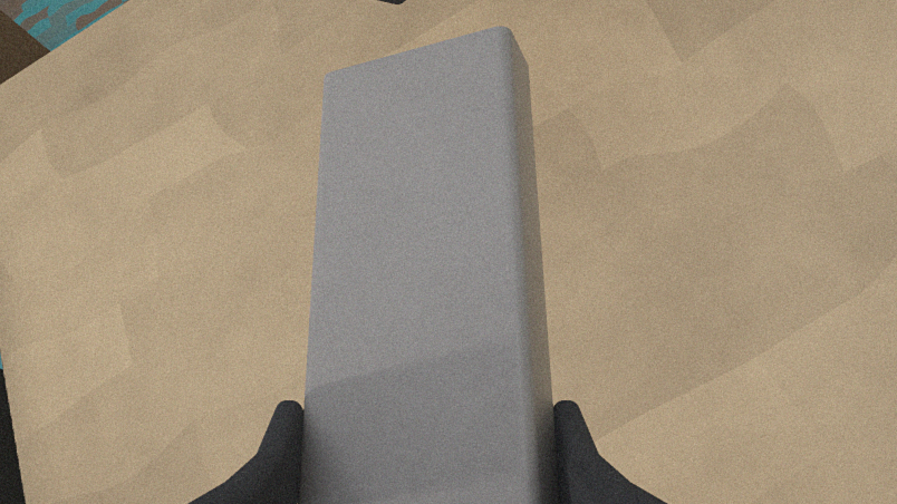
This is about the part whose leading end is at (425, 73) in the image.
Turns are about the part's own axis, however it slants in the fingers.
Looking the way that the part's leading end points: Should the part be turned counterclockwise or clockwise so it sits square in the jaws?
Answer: clockwise

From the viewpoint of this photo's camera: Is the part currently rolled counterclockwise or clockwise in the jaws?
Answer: counterclockwise
